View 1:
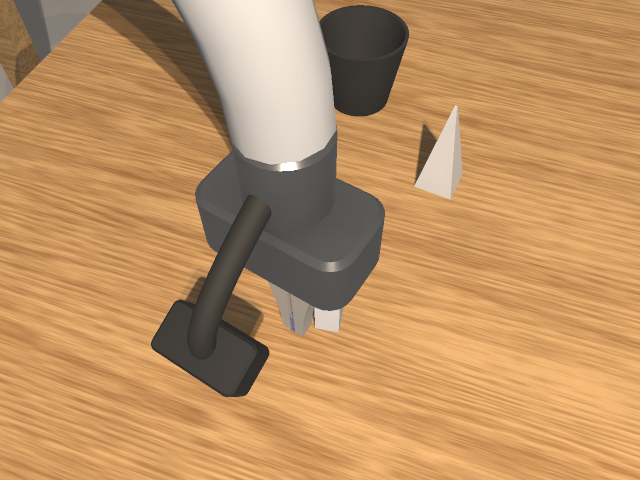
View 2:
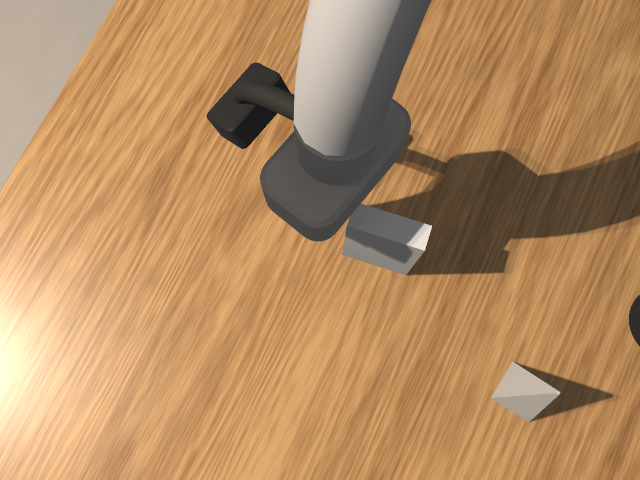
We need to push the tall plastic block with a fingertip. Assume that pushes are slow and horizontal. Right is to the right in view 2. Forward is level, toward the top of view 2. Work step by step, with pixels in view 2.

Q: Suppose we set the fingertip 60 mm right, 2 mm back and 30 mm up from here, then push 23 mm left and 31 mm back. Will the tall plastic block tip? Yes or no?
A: Center of mass: [382, 241]
Path: [413, 200] to [384, 241]
The push is 64 mm up, and the edge of the base is 10 mm past the center of mass.
Tipping takes table friction over about 0.2, and most tables have more.
Answer: Yes
